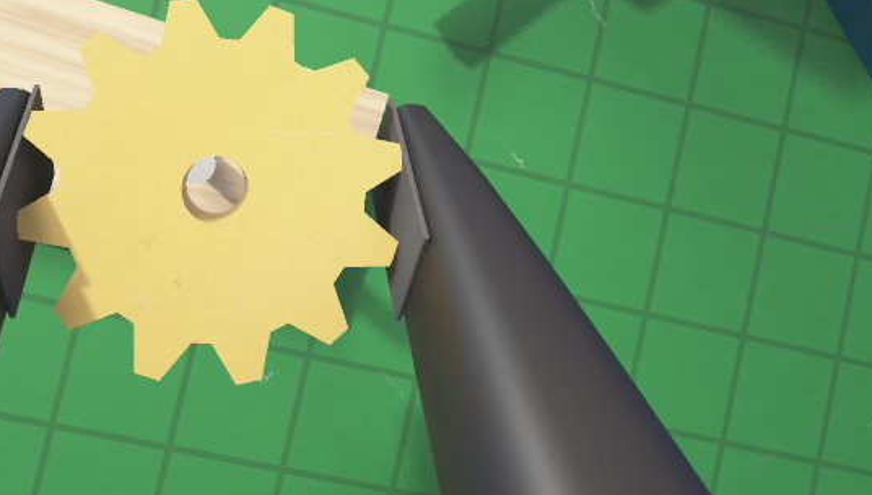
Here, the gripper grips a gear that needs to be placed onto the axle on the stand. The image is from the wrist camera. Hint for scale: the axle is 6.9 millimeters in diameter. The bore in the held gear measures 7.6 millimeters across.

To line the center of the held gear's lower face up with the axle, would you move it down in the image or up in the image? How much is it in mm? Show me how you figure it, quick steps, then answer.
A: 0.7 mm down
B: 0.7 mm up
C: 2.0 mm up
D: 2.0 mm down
Leading end at (215, 184), axle at (195, 163)
Gap along the axis ≈ 28.8 mm
Pushed straight on, it lands at (216, 175)
Its miss has a component of 11.9 px down in the image
Scale that way ≈ 5.88 px/mm
Offset = 11.9 / 5.88 = 2.0 mm
=> C
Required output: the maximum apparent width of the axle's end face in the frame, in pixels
41 px
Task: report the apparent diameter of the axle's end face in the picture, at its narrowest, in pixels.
40 px
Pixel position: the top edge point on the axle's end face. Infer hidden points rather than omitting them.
(195, 143)
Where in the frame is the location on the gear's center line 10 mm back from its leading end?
(215, 188)
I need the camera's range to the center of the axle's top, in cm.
12.1 cm
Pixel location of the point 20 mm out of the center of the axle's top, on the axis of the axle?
(190, 166)
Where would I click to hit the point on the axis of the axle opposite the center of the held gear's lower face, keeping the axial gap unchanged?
(188, 168)
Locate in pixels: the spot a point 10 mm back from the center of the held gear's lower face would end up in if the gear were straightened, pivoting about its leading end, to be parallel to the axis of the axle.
(215, 188)
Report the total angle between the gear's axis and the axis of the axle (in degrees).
0 degrees
